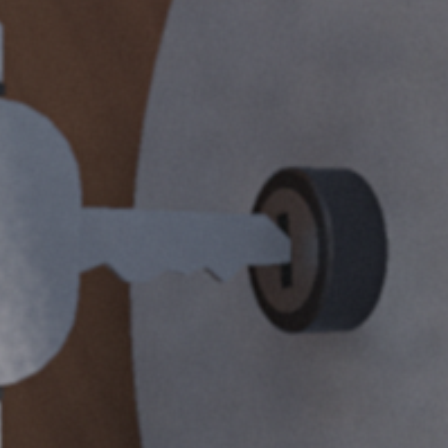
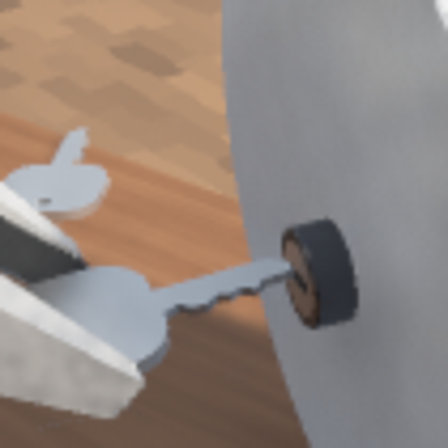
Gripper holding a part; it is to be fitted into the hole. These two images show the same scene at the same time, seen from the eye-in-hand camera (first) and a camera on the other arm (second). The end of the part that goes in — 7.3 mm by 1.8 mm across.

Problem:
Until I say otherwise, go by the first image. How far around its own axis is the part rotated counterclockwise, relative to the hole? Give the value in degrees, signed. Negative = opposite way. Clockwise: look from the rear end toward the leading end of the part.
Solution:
-7

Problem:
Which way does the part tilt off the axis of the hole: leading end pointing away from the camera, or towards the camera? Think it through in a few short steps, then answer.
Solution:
If it were straight, the part would be seen about 59° from end-on
It's seen about 64° from end-on
Its rear end leans 64 - 59 = 5° away from the camera, so its leading end points towards the camera
Answer: towards

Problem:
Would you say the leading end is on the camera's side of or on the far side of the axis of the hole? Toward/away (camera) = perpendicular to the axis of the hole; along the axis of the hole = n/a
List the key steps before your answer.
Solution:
The first image: leading end at (286, 250), hole at (285, 250)
The second image: leading end at (291, 269), hole at (298, 279)
Let g be the gap along the axis, d the offset away from the first image's camera, and s the offset downward in the first image
s ≈ 0.1 mm
In the first image it looks -0.2 mm out along the axis: 0.86 g + 0.51 d = -0.2
In the second image it looks -1.9 mm across the axis (down is positive): 0.8 d + 0.6 s = -1.9
Solving: g = 1.2 mm, d = -2.4 mm
Answer: camera's side

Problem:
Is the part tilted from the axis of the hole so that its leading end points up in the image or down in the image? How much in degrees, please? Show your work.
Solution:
Leading end at (286, 250)
20 mm back along its center line: (106, 245)
If it were straight, that would be at (112, 252)
The difference has a component of 7.4 px up in the image
At about 10.04 px/mm, that's 7.4 / 10.04 = 0.7 mm
Its rear end leans asin(0.7 / 20) = 2° that way, so its leading end points down in the image
Answer: 2 degrees down

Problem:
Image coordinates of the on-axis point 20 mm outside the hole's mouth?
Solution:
(114, 252)

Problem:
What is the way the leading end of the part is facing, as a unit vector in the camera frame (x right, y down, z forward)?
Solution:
[0.93, 0.03, 0.36]

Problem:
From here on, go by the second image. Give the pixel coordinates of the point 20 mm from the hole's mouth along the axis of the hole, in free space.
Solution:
(185, 306)

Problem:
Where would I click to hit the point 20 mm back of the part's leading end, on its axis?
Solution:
(177, 302)

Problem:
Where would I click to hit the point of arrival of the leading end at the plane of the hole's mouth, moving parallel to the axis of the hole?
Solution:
(298, 267)

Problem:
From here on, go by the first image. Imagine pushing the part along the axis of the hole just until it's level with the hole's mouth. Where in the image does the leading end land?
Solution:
(296, 250)

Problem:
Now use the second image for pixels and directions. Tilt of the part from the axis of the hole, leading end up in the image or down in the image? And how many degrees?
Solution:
3 degrees up
